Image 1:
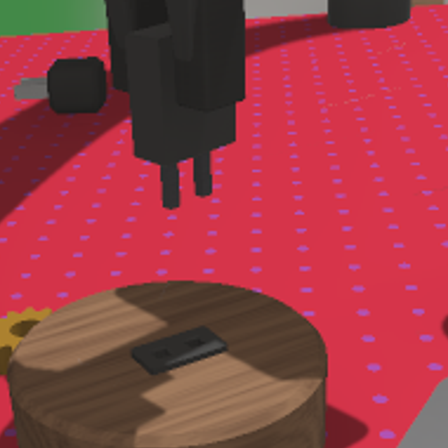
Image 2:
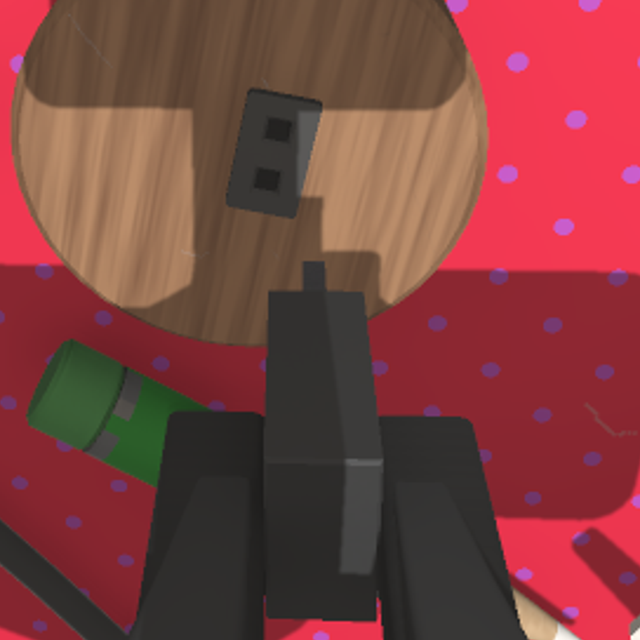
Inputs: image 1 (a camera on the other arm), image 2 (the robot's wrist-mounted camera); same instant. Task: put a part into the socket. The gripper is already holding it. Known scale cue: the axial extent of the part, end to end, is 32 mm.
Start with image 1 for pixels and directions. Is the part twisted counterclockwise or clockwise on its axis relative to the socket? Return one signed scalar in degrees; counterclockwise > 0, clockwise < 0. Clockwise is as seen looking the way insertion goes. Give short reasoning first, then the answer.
Across its leading end, its midline runs from [166, 208] to [208, 192]
Matched to the socket, that would run from [163, 207] to [211, 194]
So it's rolled about 12° counterclockwise
=> 12

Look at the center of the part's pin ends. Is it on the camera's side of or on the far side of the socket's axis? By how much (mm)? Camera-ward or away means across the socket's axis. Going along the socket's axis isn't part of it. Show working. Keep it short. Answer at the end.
Image 1: leading end at [187, 200], socket at [178, 346]
Image 2: leading end at [313, 301], socket at [272, 157]
Let g be the gap along the axis, d the offset away from image 1's camera, and s the offset to the right in image 1
s ≈ 3.3 mm
In image 1 it looks 27.6 mm out along the axis: 0.87 g + 0.5 d = 27.6
In image 2 it looks 15.3 mm out along the axis: 0.46 g - 0.54 d - 0.7 s = 15.3
Solving: g = 33.9 mm, d = -3.8 mm
=> camera's side, 3.8 mm

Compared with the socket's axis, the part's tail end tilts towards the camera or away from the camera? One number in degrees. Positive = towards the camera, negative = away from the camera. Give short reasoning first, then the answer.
If it were straight, the part would be seen about 69° from end-on
It's seen about 69° from end-on
Its tail end leans 69 - 69 = 0°
=> 0
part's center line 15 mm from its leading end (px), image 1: [183, 122]
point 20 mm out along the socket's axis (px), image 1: [173, 260]
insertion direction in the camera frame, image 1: [0.10, 0.85, 0.51]
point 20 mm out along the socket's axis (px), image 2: [270, 233]
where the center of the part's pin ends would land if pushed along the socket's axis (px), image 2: [307, 156]
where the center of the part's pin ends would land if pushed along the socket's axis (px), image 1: [195, 354]
